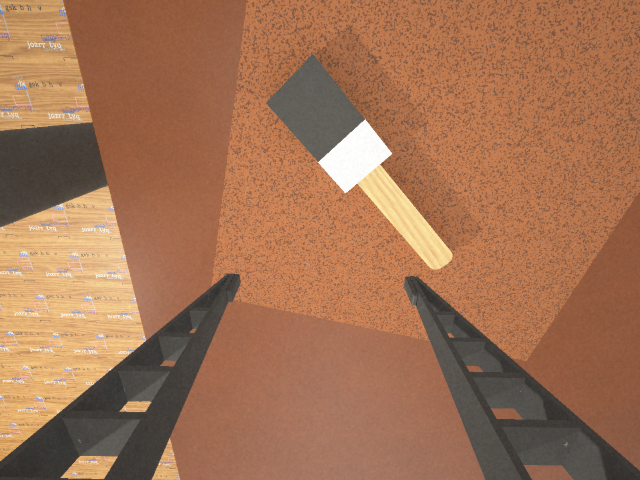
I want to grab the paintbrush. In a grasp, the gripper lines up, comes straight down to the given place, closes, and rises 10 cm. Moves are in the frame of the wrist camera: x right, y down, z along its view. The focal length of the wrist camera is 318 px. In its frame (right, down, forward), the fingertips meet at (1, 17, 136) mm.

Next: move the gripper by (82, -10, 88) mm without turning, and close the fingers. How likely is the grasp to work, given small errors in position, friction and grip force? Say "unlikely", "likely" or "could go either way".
could go either way

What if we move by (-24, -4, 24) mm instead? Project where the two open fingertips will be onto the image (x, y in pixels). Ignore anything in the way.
(204, 264) and (342, 267)

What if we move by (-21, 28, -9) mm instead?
(181, 351) and (357, 354)
